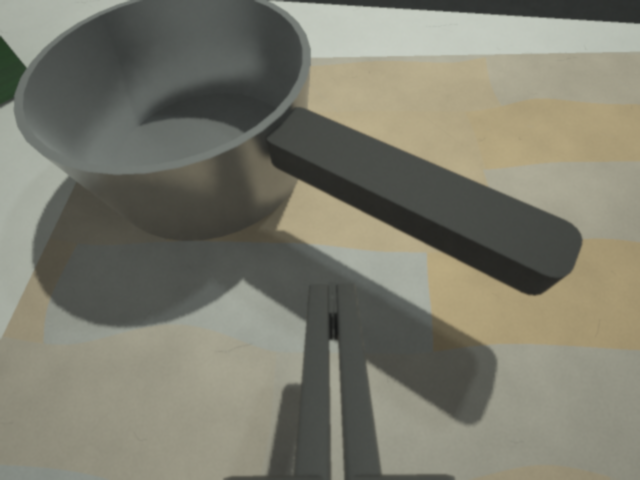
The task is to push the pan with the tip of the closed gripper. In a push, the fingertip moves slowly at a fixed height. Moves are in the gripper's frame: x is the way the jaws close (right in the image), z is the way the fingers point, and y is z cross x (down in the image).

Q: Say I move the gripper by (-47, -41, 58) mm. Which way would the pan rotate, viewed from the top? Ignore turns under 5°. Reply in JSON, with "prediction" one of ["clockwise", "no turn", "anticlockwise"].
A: {"prediction": "no turn"}

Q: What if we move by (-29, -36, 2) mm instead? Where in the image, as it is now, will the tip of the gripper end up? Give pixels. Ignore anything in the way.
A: (234, 192)
